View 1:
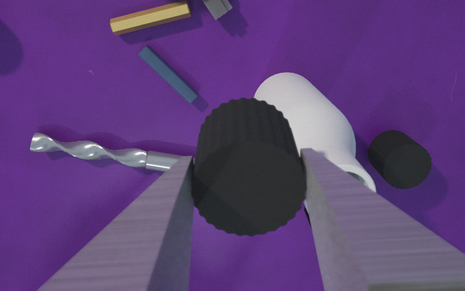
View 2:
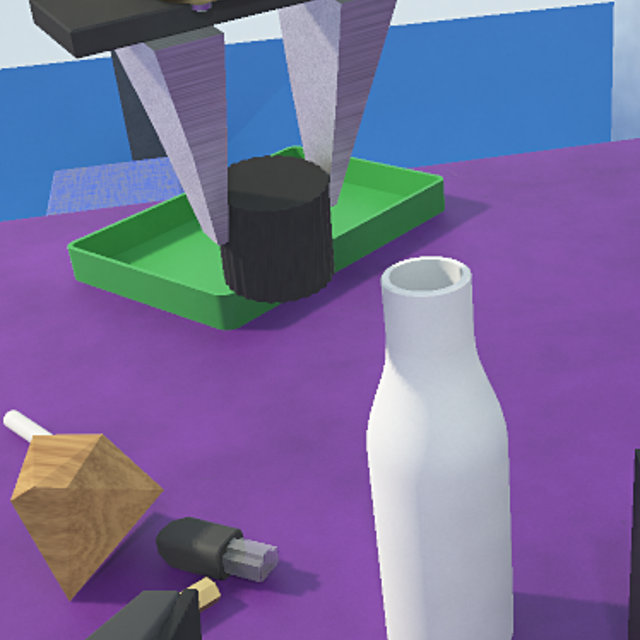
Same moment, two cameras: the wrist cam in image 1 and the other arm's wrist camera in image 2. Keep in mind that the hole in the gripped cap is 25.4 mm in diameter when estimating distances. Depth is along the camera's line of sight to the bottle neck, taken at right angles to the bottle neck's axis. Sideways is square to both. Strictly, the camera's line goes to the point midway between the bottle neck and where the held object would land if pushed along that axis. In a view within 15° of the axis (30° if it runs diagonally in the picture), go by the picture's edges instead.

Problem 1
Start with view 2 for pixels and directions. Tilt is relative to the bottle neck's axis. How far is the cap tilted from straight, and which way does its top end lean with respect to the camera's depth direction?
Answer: 8 degrees, top end toward the camera
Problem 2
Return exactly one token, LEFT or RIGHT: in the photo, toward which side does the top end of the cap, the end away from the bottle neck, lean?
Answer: RIGHT
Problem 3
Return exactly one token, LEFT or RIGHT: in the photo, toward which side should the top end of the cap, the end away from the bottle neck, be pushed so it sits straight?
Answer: LEFT
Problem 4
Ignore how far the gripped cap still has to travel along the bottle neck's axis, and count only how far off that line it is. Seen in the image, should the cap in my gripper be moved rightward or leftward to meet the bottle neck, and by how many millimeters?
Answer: Rightward, 38.4 mm
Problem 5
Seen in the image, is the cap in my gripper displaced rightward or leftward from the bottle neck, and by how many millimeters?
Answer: Leftward, 38.4 mm
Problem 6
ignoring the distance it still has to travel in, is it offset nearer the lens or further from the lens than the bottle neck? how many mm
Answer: further from the lens, 5.5 mm
